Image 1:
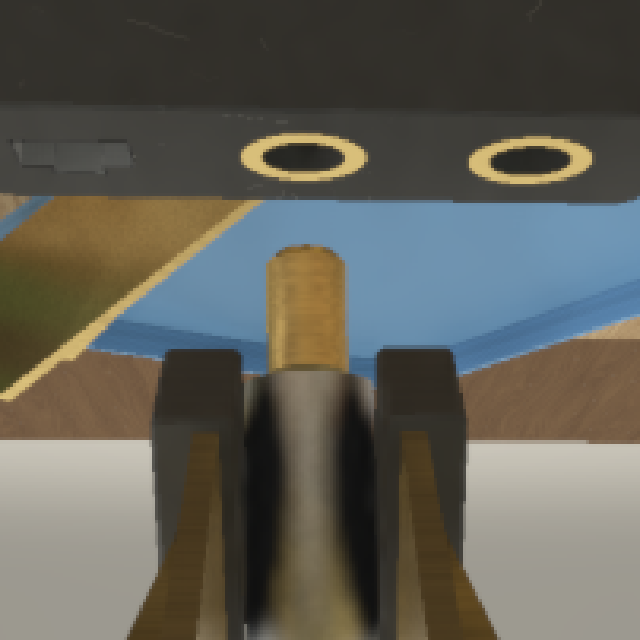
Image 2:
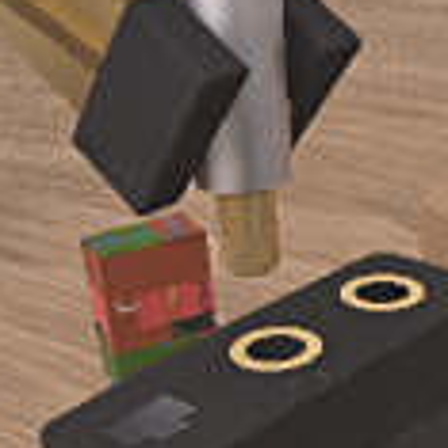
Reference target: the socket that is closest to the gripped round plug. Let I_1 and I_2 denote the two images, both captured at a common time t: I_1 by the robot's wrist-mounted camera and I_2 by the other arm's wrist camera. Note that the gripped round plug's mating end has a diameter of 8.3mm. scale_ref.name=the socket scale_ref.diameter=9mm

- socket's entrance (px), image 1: (303, 157)
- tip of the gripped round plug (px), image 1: (305, 253)
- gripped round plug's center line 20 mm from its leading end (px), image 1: (309, 443)
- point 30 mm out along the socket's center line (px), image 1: (303, 434)
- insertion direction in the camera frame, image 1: [-0.01, -0.99, 0.14]
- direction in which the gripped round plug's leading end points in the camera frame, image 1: [-0.02, -0.99, 0.15]
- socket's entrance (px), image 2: (275, 348)
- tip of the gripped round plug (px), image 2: (251, 269)
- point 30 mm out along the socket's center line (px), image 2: (259, 154)
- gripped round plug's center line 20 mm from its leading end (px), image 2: (240, 137)
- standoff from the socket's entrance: 12 mm
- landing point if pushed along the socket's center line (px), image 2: (258, 341)
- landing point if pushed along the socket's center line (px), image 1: (305, 144)
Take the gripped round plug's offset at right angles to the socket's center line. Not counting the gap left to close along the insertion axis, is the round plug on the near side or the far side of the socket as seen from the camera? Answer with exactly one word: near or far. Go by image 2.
far
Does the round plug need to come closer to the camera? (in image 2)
Yes.
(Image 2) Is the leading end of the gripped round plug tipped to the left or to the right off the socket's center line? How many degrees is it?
0°
